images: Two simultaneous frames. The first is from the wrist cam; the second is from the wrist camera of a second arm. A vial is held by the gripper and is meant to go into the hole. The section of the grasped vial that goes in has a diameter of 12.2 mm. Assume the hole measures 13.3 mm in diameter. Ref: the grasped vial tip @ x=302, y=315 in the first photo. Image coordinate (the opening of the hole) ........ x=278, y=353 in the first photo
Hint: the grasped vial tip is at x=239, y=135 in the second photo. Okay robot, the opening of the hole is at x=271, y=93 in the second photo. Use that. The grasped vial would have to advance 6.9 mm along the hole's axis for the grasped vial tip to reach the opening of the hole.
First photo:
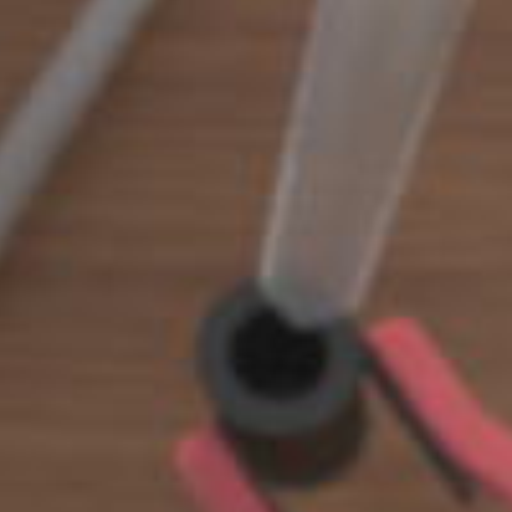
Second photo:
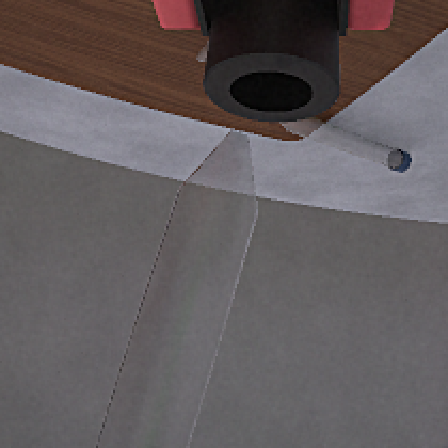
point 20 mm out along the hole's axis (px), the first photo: x=269, y=315
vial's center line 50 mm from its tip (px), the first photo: x=366, y=89
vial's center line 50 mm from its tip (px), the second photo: x=142, y=444
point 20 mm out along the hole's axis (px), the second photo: x=265, y=214
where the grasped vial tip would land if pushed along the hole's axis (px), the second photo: x=242, y=96
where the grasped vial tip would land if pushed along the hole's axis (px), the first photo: x=304, y=328
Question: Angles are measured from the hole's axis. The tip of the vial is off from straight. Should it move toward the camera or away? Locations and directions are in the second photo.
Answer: away
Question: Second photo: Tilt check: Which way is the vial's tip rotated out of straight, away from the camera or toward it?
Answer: The tip is rotated 6.2° toward the camera.
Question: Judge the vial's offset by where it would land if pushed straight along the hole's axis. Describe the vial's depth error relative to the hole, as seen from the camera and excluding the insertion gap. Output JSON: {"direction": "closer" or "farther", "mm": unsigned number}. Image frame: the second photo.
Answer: {"direction": "farther", "mm": 1.8}
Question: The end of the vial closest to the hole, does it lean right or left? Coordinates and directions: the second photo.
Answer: It leans right.
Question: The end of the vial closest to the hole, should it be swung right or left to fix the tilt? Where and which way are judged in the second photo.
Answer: It should be swung left.
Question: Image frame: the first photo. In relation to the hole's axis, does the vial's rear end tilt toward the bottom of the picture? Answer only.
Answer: no
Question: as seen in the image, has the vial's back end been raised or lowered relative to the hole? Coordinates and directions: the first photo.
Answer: it's been raised.
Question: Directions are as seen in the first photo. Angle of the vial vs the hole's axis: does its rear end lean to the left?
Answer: no
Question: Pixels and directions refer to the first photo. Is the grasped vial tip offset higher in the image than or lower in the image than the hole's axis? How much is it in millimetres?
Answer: higher, 3.8 mm
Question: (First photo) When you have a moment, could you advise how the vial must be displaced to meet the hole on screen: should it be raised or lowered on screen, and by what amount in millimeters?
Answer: Lowered, 3.8 mm
